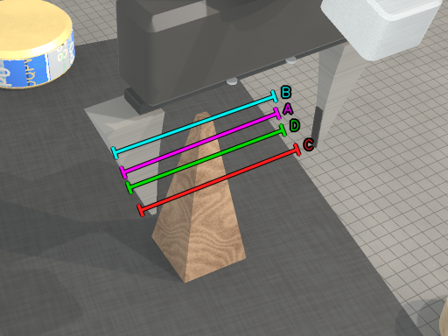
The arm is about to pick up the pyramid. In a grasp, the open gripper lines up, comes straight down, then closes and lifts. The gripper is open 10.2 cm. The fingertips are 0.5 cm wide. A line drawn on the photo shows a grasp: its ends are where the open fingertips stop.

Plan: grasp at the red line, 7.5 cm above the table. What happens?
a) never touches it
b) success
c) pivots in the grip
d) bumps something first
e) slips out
a
